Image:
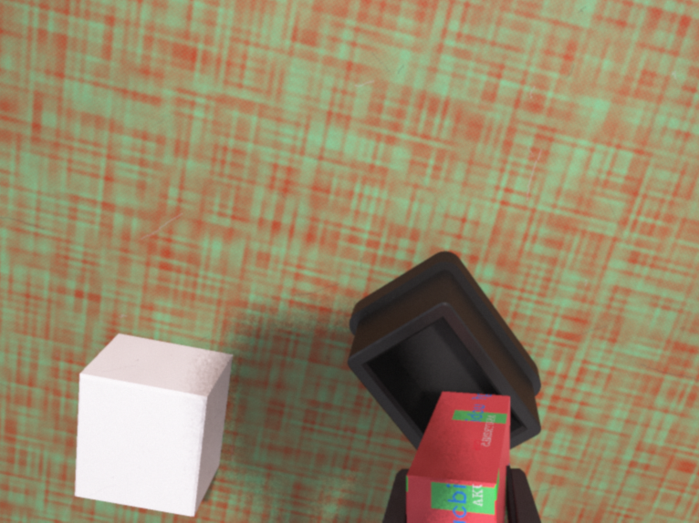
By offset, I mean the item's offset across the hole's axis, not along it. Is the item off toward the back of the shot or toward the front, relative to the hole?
Toward the back
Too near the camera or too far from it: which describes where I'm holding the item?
Too far from it.
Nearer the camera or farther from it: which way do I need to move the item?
Nearer the camera.
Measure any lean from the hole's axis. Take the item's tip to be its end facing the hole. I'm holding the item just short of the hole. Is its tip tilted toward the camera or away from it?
Away from the camera.
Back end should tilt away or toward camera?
away
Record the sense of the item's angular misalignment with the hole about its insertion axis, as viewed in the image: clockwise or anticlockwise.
clockwise
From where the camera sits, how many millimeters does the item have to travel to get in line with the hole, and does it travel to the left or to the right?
5.9 mm, to the left
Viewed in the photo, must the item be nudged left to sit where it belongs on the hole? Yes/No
Yes
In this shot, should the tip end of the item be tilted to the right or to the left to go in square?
It should be tilted to the left.
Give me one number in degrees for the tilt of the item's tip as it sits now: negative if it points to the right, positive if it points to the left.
-9°
